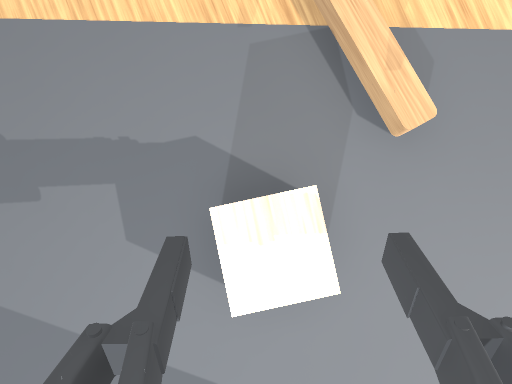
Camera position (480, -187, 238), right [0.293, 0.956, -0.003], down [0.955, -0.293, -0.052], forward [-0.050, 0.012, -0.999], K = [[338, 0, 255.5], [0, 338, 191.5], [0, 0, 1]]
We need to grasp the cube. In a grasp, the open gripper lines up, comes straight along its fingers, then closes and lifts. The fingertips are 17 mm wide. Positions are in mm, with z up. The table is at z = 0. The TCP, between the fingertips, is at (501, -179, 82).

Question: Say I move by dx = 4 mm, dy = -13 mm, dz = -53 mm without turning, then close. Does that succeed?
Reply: Yes.

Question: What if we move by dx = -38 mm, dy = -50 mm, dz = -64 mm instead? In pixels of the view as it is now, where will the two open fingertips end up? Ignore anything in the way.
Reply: (118, 204) and (255, 202)
